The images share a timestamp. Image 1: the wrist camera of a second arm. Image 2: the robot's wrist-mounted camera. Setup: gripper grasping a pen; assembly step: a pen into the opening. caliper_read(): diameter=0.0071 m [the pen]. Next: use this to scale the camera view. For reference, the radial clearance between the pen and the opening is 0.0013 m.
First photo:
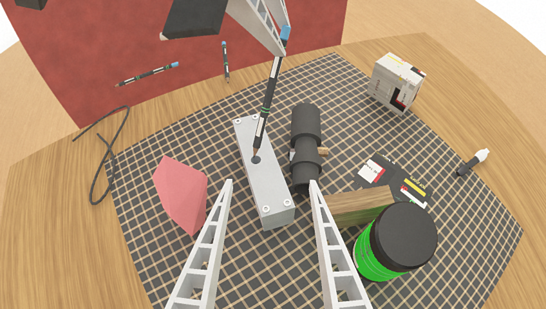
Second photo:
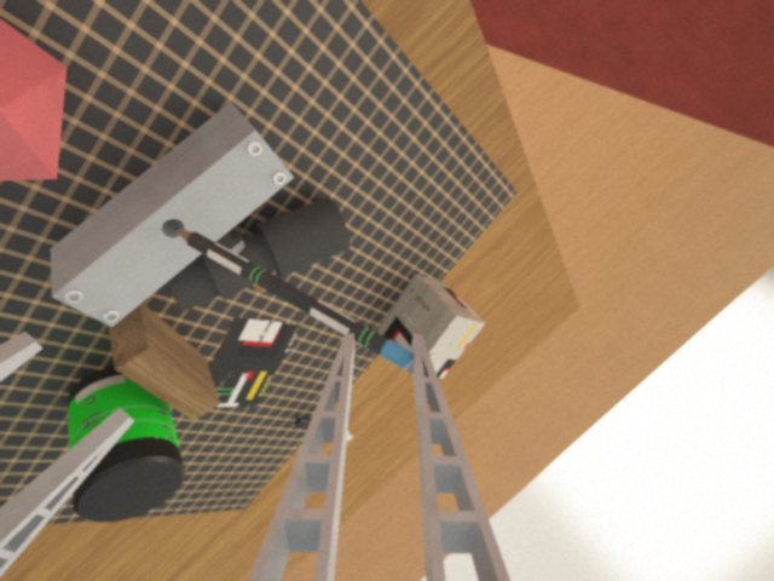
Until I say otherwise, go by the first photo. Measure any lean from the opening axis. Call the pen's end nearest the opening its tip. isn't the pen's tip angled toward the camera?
yes
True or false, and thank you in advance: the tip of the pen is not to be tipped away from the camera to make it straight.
False
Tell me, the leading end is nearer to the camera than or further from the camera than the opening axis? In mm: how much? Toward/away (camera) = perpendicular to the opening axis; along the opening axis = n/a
further, 0.7 mm
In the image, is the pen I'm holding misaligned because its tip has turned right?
No
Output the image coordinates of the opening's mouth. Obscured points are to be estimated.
[255, 159]
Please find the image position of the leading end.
[253, 157]
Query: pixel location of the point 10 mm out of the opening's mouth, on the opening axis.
[255, 153]
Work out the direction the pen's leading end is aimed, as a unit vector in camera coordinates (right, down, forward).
[-0.24, 0.87, 0.44]
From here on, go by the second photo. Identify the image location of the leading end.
[173, 227]
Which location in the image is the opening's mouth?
[173, 228]
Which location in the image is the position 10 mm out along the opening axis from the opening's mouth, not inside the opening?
[177, 239]
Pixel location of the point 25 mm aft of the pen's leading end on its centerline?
[216, 252]
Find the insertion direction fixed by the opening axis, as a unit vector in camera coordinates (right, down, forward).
[-0.50, -0.58, 0.64]
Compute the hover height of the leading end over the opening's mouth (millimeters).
2.8 mm
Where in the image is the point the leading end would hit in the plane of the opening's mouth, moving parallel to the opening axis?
[172, 224]
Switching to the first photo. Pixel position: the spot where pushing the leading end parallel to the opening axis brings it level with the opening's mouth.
[253, 159]
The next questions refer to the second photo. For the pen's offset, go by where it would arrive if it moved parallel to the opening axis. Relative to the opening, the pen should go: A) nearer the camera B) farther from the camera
B
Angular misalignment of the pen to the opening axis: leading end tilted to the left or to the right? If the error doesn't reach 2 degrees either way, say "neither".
left
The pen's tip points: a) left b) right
a
